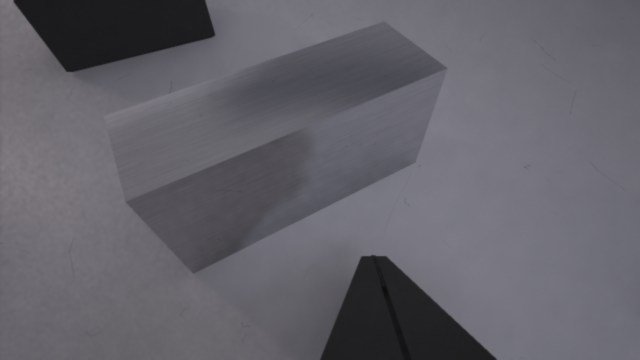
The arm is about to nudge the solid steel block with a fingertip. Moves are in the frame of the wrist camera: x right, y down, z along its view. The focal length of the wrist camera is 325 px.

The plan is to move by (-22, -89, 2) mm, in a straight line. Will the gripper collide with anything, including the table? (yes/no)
yes
